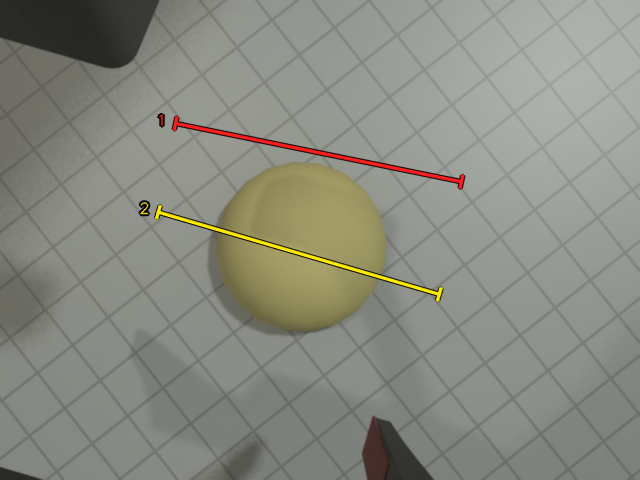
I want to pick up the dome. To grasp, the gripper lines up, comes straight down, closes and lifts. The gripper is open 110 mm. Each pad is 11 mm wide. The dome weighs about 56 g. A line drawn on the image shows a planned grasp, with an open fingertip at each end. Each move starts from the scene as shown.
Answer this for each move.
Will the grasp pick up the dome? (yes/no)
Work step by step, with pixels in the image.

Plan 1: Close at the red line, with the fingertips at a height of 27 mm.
Open fingertips: (175, 123) and (461, 181)
Way in: clear.
Between the pads: nothing. They close 7 mm to the side of it.
Answer: no

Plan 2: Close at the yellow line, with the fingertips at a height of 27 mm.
Open fingertips: (158, 212) and (439, 294)
Way in: clear.
The fingers overlap it by 8 mm from their tips.
They meet a corner or a slope.
That's too steep for friction to hold.
Answer: no
